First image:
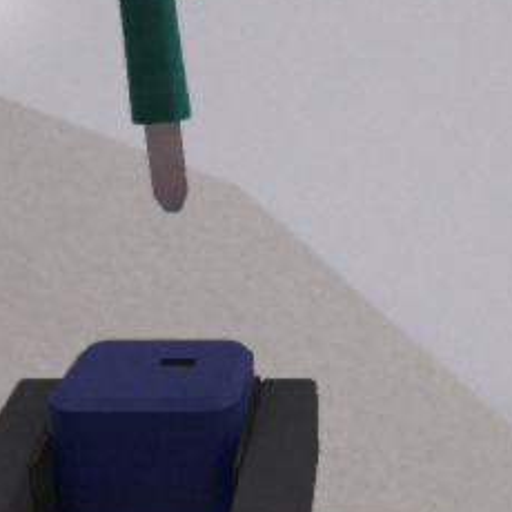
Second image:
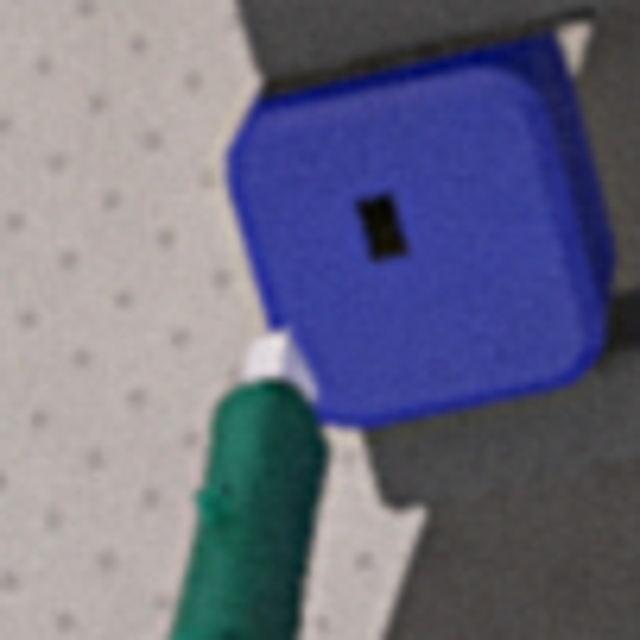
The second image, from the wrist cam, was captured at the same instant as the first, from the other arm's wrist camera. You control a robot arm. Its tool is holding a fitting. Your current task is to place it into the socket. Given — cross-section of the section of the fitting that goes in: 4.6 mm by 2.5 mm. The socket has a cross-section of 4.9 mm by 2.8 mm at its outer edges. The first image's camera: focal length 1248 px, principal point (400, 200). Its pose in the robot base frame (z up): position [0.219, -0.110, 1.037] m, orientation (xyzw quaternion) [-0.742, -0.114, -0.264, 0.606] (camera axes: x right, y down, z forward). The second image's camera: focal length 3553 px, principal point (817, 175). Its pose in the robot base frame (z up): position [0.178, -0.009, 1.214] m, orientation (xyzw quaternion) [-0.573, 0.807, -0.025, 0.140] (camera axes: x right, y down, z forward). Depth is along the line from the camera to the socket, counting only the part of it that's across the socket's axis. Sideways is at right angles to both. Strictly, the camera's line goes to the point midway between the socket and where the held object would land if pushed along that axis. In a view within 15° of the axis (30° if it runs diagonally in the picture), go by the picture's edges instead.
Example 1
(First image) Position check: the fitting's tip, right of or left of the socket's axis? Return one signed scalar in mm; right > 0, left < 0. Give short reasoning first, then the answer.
Tip at (173, 211), socket at (177, 362)
Gap along the axis ≈ 20.0 mm
Pushed straight in, it lands at (179, 351)
Its miss has a component of 2.6 px right
Scale that way ≈ 7.46 px/mm
Offset = 2.6 / 7.46 = 0.3 mm
Answer: 0.3
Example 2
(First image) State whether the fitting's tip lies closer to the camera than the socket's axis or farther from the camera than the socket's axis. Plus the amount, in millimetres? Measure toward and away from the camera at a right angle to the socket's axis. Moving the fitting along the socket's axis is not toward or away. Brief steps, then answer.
The first image: tip at (173, 211), socket at (177, 362)
The second image: tip at (287, 349), socket at (382, 227)
Let g be the gap along the axis, d the offset away from the first image's camera, and s the offset to the right in the first image
s ≈ 0.3 mm
In the first image it looks 20.1 mm out along the axis: 0.93 g + 0.36 d = 20.1
In the second image it looks -3.1 mm across the axis (right is positive): -0.72 d - 0.69 s = -3.1
Solving: g = 20.1 mm, d = 4.0 mm
Answer: 4.0 mm farther
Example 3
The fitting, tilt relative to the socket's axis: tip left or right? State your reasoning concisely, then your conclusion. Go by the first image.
Tip at (173, 211)
20 mm back along its center line: (155, 64)
If it were straight, that would be at (166, 62)
The difference has a component of 11.5 px left
At about 7.85 px/mm, that's 11.5 / 7.85 = 1.5 mm
Its rear end leans asin(1.5 / 20) = 4° that way, so its tip points right
Answer: right
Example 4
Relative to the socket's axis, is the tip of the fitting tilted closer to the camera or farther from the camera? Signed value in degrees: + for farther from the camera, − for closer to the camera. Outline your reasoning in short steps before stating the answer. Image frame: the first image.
If it were straight, the fitting would be seen about 76° from end-on
It's seen about 73° from end-on
Its rear end leans 76 - 73 = 3° closer to the camera, so its tip points farther from the camera
Answer: 3
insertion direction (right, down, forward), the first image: [0.00, 0.97, 0.24]
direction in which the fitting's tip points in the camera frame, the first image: [0.06, 0.95, 0.30]
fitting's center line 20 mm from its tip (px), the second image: (263, 487)
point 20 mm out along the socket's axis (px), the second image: (345, 331)
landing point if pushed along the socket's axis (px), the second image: (328, 244)
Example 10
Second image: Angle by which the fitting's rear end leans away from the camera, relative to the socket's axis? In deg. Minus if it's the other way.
1
